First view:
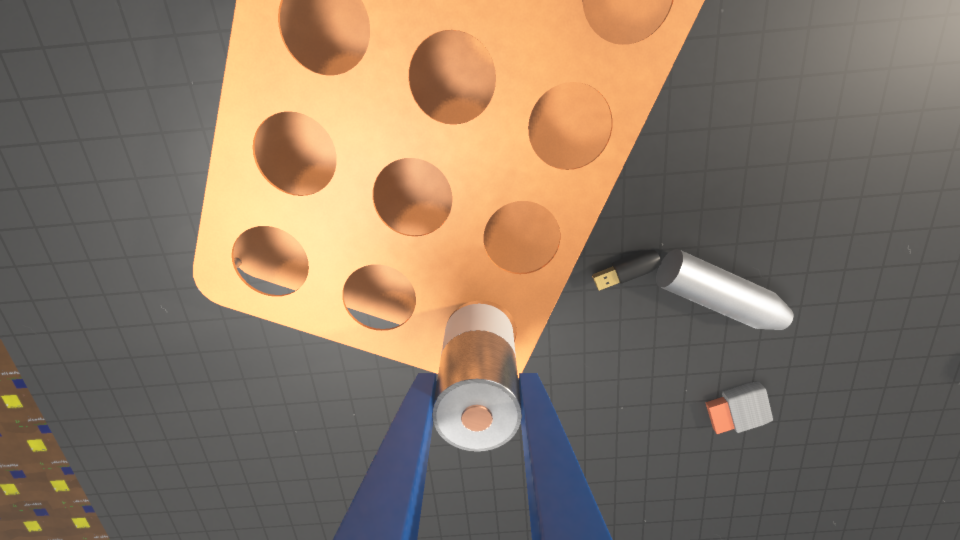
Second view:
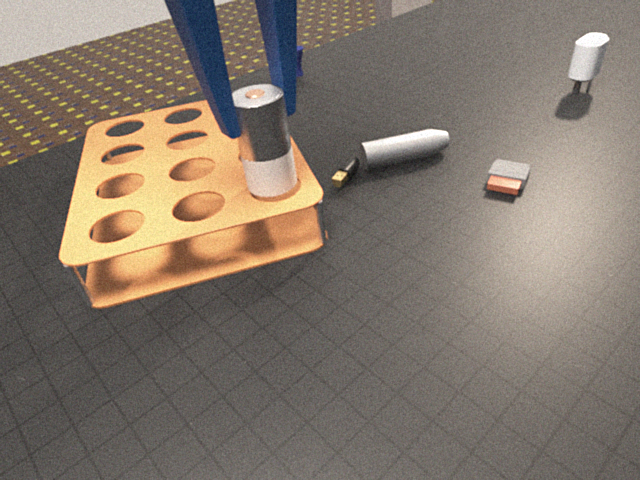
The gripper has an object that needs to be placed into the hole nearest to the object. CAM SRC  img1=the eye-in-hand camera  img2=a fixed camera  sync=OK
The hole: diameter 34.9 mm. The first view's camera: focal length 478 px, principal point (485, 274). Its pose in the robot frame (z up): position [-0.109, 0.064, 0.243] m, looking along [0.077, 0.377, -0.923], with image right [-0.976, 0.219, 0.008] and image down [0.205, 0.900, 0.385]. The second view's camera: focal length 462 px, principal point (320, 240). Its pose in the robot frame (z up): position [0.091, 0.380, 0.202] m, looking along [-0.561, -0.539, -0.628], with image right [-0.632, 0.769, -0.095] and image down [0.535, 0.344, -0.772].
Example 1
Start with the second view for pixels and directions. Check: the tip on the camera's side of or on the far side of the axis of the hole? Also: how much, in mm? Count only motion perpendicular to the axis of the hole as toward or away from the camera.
Far side, 0.5 mm
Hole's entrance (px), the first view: (481, 332)
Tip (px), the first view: (479, 333)
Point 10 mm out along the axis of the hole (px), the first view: (481, 342)
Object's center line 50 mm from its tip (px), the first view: (477, 398)
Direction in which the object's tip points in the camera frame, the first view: [0.00, -0.38, 0.92]
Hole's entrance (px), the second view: (275, 187)
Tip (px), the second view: (272, 183)
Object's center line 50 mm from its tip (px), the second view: (258, 112)
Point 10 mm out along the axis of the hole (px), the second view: (273, 174)
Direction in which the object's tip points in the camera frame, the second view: [0.10, 0.77, 0.63]
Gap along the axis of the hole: 3.3 mm
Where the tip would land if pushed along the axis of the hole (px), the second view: (273, 187)
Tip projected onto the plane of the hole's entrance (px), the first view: (479, 330)
